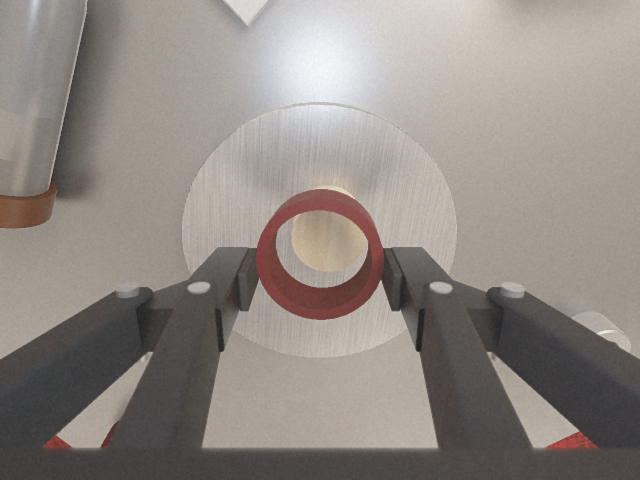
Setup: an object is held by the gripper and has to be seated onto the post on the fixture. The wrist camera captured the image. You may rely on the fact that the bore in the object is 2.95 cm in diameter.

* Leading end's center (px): (321, 244)
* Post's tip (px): (328, 238)
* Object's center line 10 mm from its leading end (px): (320, 254)
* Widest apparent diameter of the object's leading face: 113 px
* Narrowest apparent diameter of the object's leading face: 107 px
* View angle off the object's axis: 17°
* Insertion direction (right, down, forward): [0.00, -0.39, 0.92]
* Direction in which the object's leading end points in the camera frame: [0.04, -0.28, 0.96]
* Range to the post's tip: 14.0 cm
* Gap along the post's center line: 9.9 mm
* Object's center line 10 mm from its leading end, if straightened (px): (321, 258)
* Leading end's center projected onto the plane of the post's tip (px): (321, 233)

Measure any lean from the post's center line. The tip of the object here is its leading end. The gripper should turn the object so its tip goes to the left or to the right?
So the tip goes to the left.

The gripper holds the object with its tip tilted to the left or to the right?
The tip is tilted to the right.

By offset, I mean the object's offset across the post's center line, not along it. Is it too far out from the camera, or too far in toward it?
Too far in toward the camera, 1.8 mm.

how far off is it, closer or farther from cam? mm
closer, 1.8 mm

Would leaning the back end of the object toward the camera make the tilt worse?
Yes
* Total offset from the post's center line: 3.0 mm
